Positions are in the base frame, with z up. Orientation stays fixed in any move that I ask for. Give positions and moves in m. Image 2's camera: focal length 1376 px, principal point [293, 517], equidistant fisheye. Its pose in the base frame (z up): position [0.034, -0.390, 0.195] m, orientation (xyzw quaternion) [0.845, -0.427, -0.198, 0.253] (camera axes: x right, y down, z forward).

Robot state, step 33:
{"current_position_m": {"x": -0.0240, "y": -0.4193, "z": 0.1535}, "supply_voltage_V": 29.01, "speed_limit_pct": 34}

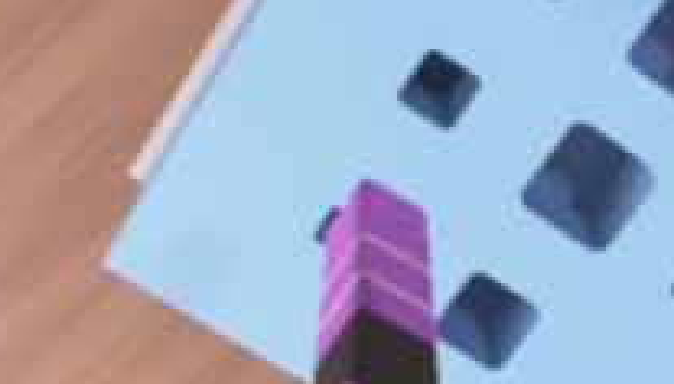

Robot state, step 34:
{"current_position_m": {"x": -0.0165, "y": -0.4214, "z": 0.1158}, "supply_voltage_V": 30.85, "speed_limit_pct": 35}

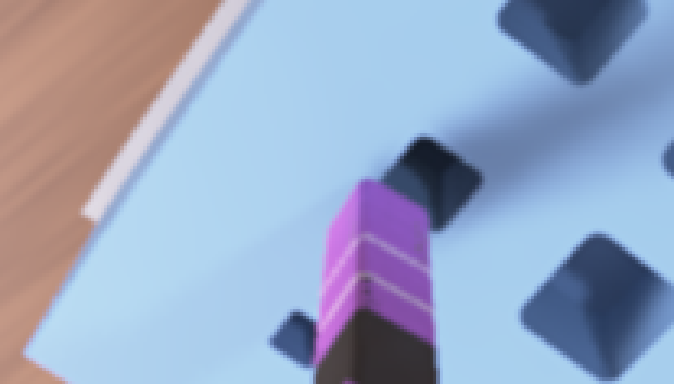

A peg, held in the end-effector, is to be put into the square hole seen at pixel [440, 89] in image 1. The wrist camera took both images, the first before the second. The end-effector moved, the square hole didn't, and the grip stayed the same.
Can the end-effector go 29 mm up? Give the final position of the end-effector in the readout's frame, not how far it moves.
{"x": -0.0165, "y": -0.4214, "z": 0.1448}

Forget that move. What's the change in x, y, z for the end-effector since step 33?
{"x": 0.0075, "y": -0.0021, "z": -0.0377}
